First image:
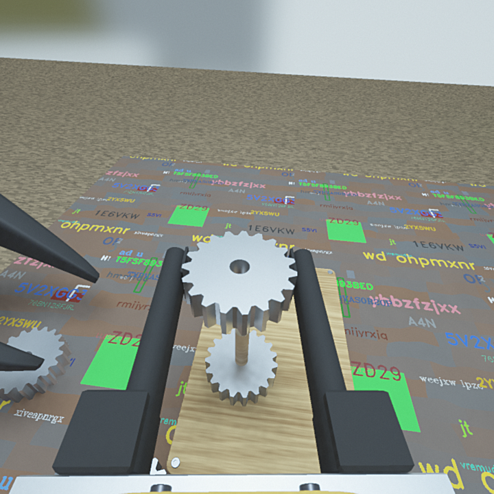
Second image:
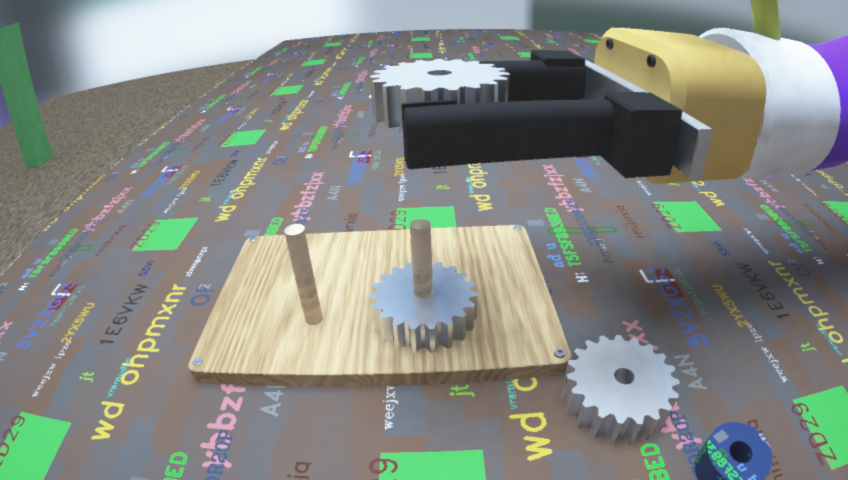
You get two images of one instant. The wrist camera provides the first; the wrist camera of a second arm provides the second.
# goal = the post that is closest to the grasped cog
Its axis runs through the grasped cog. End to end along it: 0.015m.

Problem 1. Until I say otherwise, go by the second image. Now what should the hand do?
Move the grasped cog 10 mm left and 1 mm farther from the camera. Then slide it straight on.
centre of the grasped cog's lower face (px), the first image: (239, 288)
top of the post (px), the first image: (242, 329)
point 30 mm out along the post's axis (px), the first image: (243, 299)
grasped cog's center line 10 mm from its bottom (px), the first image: (239, 274)
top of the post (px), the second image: (420, 223)
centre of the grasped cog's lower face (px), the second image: (440, 110)
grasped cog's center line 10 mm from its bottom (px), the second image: (439, 85)
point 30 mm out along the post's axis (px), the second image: (417, 160)
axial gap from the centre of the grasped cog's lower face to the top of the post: 51 mm
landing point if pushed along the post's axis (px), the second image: (442, 224)
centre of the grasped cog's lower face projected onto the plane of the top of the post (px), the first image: (238, 343)
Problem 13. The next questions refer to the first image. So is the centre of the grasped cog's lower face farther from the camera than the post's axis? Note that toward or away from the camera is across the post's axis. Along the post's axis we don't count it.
no
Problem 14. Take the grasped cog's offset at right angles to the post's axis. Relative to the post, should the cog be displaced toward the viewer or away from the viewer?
Away from the viewer
